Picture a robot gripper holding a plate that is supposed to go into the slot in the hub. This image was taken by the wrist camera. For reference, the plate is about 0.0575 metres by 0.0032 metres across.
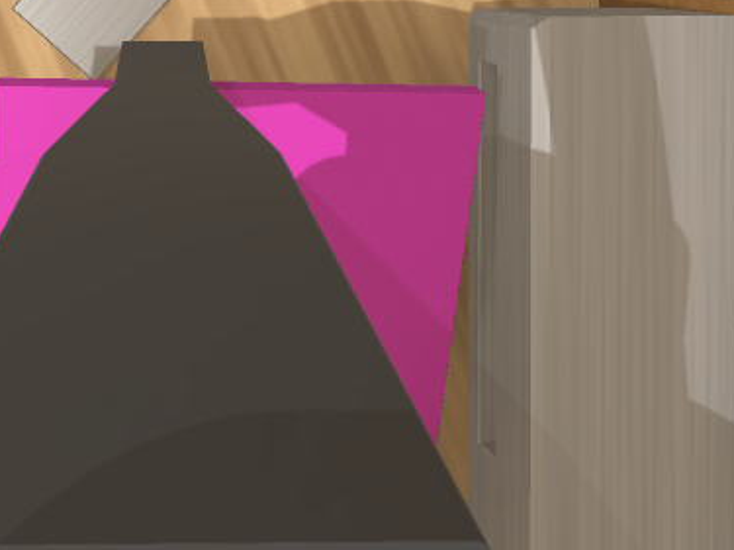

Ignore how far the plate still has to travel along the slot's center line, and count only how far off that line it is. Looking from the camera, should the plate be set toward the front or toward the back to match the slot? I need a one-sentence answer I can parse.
It should be set toward the back.
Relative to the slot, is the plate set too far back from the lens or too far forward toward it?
Too far forward toward the lens, 7.2 mm.
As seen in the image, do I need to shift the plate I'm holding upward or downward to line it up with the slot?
upward
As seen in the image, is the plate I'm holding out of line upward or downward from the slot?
downward
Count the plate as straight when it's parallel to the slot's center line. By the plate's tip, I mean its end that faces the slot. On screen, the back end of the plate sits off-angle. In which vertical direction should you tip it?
Down
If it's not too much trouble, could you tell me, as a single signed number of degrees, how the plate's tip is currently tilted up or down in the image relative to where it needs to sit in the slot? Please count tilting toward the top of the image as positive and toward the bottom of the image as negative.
-2°
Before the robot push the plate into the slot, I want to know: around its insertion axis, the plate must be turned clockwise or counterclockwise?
Counterclockwise
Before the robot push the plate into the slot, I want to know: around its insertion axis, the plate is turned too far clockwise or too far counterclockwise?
Too far clockwise
